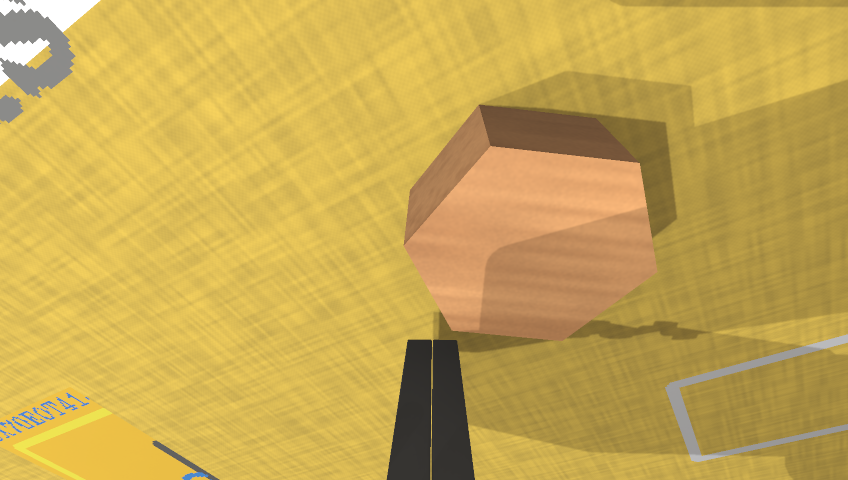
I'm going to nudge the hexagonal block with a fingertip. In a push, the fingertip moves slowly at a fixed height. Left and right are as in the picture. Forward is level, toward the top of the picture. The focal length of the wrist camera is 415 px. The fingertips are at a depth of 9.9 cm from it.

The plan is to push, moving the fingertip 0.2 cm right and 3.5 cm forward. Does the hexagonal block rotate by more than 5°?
Yes
